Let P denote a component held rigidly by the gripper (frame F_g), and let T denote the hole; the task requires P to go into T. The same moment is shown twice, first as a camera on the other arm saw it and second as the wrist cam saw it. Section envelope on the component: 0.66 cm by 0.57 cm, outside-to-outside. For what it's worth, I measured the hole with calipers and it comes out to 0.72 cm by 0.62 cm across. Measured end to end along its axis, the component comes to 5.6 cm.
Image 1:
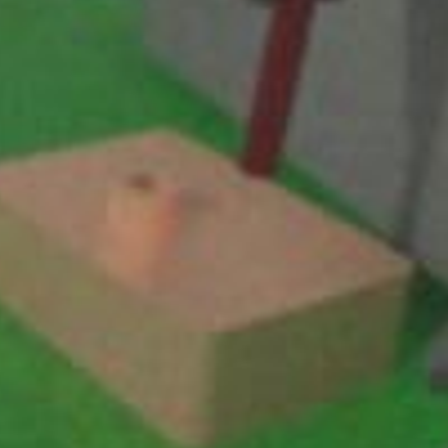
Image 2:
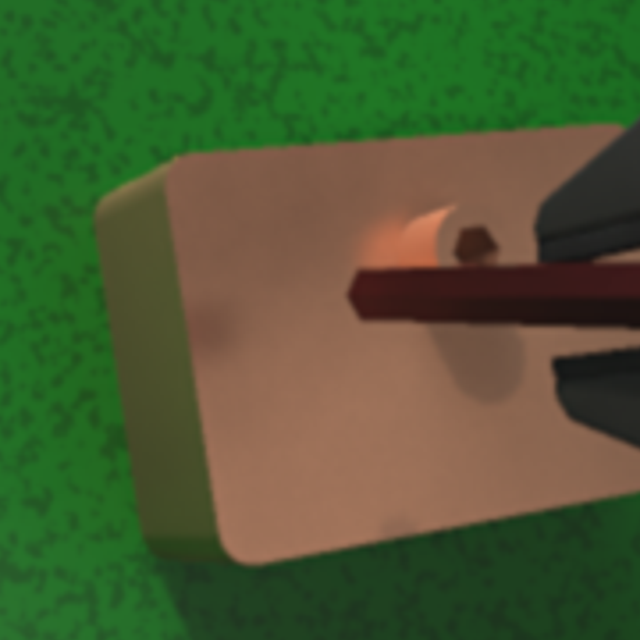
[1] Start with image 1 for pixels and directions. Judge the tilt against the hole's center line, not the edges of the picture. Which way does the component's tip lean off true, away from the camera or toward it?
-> Toward
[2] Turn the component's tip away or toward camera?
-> away
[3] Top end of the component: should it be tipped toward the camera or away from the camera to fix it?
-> toward
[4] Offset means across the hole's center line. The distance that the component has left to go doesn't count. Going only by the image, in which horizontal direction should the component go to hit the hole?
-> Leftward
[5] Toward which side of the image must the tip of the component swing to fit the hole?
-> Right
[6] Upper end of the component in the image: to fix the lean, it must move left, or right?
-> left
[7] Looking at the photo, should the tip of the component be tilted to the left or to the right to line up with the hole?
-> To the right.
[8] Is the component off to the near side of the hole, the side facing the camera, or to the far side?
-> near
